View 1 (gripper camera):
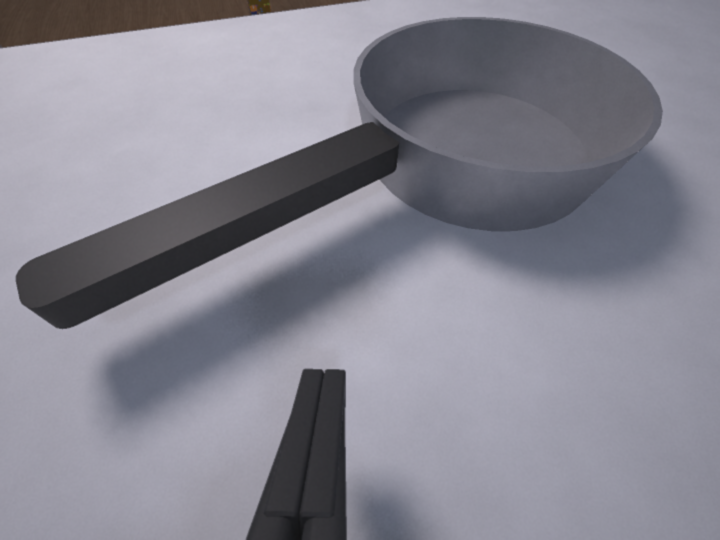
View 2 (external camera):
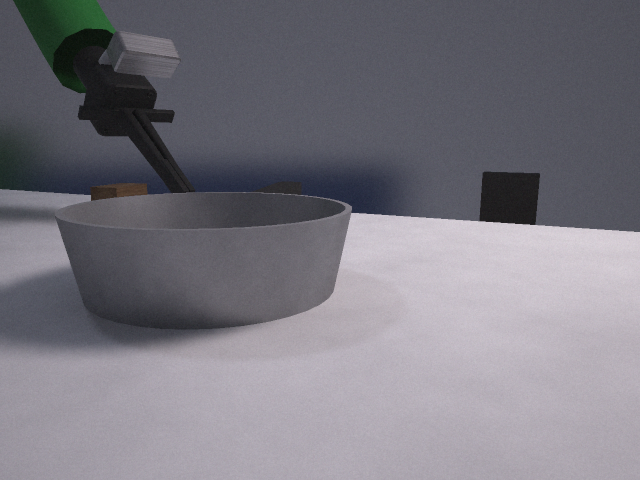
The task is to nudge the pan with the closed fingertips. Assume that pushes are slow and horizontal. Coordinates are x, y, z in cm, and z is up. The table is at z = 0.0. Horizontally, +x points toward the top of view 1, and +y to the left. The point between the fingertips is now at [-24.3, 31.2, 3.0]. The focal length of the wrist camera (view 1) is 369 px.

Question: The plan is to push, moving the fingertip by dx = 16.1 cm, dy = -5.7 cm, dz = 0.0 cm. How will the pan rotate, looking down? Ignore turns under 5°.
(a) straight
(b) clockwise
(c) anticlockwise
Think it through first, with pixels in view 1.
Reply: The push goes from [324, 390] to [445, 95].
In view 1, it goes mostly up.
The center of mass is at [470, 133]. Projected to the push's height, it's at [477, 109].
The push's line passes left of the center of mass.
Pushing up, left of the center of mass, turns it clockwise.
Answer: b

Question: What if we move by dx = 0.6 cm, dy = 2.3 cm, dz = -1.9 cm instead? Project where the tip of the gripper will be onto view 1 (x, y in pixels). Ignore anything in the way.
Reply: [263, 392]
